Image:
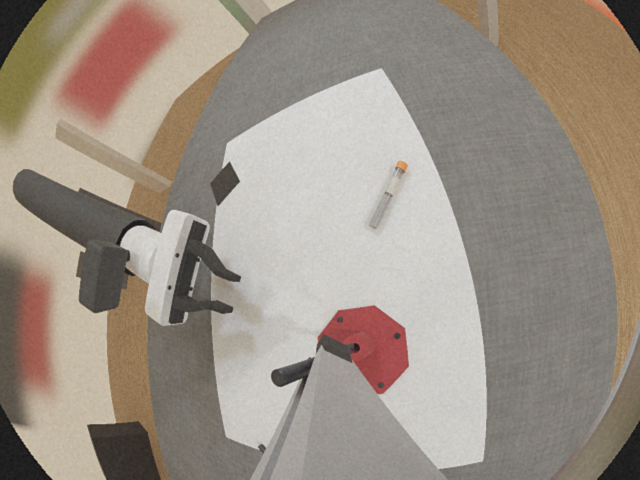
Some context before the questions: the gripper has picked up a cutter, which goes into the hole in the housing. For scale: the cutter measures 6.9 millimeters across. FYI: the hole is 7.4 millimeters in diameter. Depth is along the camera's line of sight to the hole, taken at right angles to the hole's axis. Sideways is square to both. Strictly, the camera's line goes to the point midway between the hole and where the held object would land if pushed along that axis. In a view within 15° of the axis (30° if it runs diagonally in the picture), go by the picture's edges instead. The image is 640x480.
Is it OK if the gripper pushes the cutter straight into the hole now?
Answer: Not yet. Shift the cutter 0.10 cm down in the image and 0.23 cm away from the camera. Then push it straight in.
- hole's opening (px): (354, 348)
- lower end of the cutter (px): (351, 348)
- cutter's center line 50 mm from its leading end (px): (314, 364)
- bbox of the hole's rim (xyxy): [349, 342, 360, 353]
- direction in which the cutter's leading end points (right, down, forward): [0.43, 0.29, 0.85]
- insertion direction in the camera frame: [0.43, 0.29, 0.85]
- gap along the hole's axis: 1.15 cm
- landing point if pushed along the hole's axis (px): (357, 345)
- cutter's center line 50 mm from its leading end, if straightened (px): (314, 364)
